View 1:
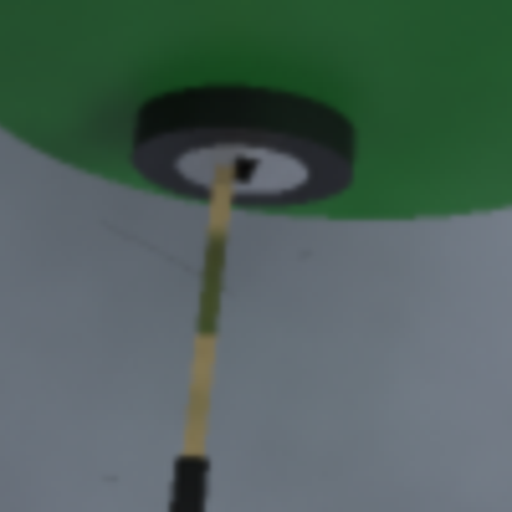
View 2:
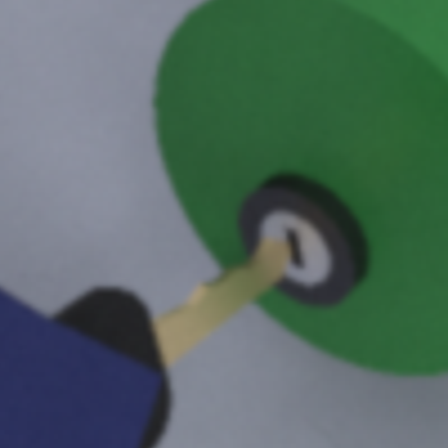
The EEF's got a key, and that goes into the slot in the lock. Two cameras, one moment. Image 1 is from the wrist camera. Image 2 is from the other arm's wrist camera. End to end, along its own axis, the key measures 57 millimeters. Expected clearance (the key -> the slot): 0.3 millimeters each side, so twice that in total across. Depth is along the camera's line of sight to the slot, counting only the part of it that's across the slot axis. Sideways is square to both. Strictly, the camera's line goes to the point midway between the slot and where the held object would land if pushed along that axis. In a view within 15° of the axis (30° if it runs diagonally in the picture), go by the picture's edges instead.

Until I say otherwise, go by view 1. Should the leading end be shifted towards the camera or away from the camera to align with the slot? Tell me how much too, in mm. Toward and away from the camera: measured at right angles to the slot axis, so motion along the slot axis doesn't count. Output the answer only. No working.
Away, 0.2 mm

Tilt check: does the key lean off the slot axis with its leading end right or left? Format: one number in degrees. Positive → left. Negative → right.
-1

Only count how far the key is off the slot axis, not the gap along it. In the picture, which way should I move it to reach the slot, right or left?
right
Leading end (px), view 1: (224, 170)
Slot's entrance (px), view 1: (242, 170)
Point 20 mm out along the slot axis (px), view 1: (226, 367)
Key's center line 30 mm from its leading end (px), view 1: (191, 467)
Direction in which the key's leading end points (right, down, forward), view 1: [0.08, -0.92, 0.40]
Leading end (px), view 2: (285, 247)
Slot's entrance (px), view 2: (295, 248)
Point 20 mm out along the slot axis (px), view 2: (216, 321)
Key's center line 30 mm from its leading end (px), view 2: (156, 346)
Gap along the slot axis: 0.2 mm
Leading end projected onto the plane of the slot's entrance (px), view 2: (286, 246)
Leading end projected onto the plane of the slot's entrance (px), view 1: (224, 168)

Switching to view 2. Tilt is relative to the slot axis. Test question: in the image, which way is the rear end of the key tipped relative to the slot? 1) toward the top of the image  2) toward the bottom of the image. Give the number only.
1

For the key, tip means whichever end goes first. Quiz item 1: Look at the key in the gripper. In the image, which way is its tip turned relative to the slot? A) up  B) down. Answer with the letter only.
B
